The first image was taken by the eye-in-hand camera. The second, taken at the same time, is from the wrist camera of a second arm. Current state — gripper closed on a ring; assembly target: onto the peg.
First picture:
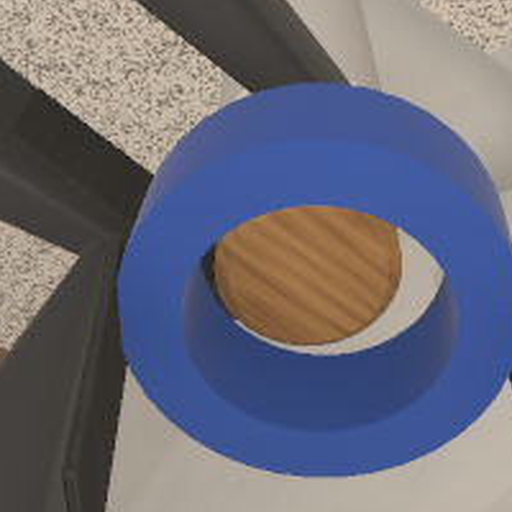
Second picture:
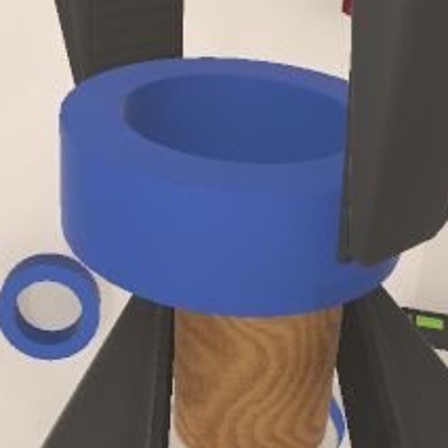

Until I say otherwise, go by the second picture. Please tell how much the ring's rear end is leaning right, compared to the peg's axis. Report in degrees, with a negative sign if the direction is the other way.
3
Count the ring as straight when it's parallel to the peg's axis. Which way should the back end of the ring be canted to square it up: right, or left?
It should be canted left.
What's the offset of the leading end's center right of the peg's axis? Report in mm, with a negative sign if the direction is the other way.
-4
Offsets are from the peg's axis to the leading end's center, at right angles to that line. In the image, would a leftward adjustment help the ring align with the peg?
No
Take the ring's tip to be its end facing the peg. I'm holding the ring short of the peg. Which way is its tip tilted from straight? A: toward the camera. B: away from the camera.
B
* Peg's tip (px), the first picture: (308, 278)
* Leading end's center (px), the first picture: (322, 254)
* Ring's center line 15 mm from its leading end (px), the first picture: (318, 320)
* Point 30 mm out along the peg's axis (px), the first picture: (313, 424)
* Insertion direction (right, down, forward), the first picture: [0.05, -0.51, 0.86]
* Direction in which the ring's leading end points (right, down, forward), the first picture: [0.12, -0.51, 0.85]
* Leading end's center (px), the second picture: (232, 220)
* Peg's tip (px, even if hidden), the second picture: (263, 226)
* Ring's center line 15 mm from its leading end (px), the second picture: (241, 122)
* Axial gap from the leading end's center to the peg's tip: 2 mm
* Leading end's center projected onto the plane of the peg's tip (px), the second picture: (232, 230)
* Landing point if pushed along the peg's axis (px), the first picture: (322, 248)
